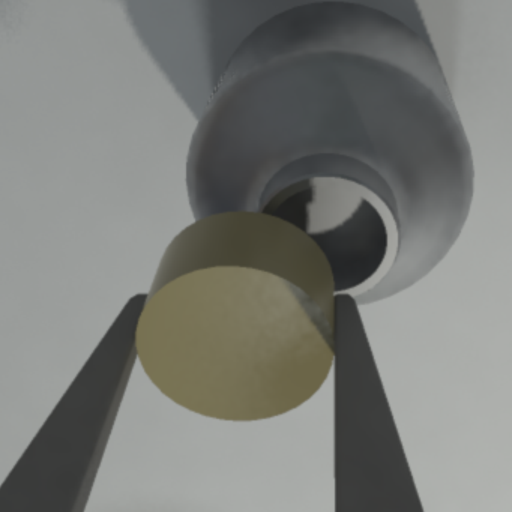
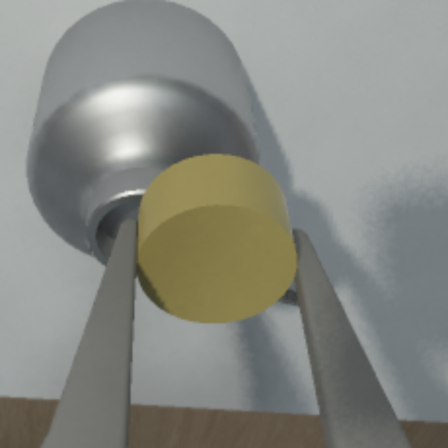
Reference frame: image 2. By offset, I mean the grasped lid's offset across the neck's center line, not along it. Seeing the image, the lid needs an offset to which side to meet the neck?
The left
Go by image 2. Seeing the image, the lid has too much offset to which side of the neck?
The right
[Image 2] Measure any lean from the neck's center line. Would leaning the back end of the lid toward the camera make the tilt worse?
Yes
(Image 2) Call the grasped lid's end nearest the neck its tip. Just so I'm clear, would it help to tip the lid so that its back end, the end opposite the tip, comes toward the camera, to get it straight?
No
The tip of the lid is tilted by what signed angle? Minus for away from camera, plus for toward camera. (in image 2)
-1.9°
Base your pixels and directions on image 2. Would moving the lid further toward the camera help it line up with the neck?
No
